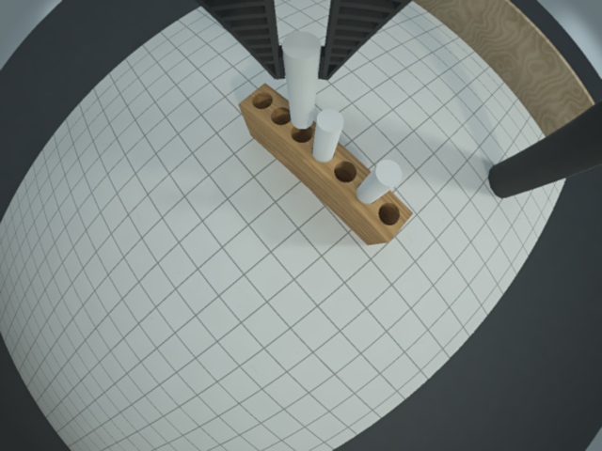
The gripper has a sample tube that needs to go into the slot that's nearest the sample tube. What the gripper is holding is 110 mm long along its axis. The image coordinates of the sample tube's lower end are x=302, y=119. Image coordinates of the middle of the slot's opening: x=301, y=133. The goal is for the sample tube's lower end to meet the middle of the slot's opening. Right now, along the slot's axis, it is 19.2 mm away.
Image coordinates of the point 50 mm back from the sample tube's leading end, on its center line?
x=301, y=94
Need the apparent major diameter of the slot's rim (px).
22 px
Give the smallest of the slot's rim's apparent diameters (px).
19 px
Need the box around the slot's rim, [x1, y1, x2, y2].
[290, 123, 312, 142]
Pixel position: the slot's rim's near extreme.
x=301, y=142
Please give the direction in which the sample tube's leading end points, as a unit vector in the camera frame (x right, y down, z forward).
[0.01, -0.03, 1.00]
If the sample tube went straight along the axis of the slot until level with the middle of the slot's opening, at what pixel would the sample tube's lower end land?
x=301, y=128
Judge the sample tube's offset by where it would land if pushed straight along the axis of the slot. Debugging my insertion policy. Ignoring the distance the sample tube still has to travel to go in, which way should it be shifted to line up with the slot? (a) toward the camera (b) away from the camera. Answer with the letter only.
a
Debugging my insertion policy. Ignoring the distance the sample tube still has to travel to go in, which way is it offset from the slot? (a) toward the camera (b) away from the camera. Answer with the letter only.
b
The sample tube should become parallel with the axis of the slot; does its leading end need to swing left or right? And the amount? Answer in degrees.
left, 1°
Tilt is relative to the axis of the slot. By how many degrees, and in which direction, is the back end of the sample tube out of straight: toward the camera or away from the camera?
8°, toward the camera
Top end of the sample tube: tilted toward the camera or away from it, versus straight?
Toward
